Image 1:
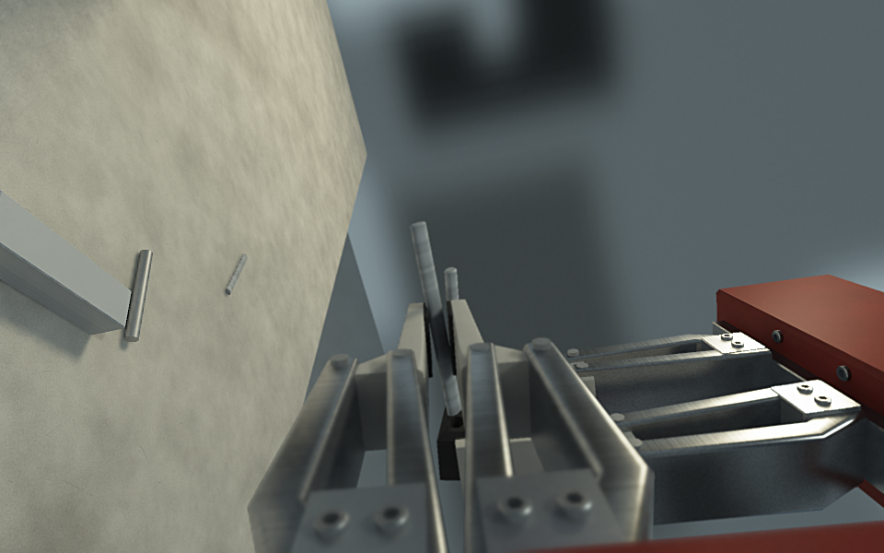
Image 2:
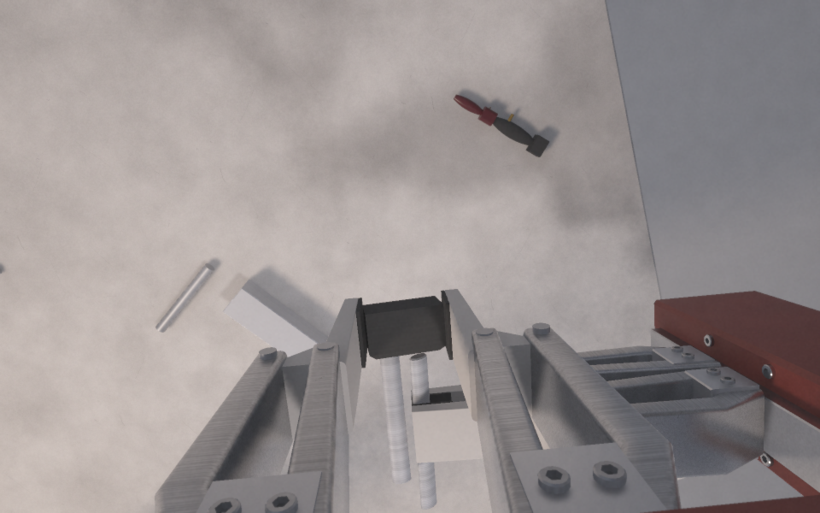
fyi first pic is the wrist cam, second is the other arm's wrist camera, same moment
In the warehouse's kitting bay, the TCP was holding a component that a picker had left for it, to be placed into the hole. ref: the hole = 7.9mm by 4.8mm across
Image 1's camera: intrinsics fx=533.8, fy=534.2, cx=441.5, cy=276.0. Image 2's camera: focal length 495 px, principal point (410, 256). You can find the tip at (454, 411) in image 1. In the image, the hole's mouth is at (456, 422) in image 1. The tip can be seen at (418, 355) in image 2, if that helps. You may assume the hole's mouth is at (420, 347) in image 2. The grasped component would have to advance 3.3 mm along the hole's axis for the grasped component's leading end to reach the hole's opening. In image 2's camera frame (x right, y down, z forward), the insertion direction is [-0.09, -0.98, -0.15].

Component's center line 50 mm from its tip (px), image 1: (427, 274)
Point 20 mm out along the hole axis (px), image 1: (453, 369)
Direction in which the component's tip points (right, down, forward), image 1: [0.18, 0.96, 0.23]
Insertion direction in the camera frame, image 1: [0.07, 0.97, 0.24]
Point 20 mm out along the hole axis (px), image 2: (425, 398)
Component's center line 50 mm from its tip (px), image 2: (426, 470)
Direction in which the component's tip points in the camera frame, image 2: [-0.07, -0.96, -0.26]
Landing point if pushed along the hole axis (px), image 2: (417, 347)
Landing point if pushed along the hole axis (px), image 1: (455, 420)

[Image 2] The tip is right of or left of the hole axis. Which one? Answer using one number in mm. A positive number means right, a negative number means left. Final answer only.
-1.3

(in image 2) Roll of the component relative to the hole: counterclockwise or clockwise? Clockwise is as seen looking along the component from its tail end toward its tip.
Clockwise

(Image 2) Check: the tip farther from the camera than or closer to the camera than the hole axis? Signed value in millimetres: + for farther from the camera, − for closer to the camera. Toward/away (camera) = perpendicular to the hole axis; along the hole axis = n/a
0.4

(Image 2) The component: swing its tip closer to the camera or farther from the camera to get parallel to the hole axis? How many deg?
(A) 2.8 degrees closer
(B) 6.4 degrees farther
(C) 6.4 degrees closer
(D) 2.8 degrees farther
B

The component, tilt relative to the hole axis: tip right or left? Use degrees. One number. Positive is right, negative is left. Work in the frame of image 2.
1.0

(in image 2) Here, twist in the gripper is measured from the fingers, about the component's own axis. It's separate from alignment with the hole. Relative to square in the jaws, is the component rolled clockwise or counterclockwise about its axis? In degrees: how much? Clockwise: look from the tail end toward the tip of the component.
Clockwise, 29.9 degrees

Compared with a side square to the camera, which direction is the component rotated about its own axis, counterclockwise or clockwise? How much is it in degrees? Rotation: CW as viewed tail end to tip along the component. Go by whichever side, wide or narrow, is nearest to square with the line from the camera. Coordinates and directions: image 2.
Clockwise, 30.2 degrees

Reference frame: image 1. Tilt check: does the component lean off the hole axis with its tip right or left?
Right
